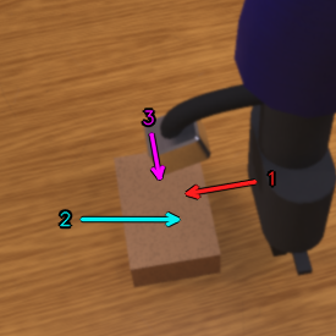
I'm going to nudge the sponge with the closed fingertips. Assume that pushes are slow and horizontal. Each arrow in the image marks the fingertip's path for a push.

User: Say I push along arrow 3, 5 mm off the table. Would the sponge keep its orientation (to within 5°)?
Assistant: Yes.
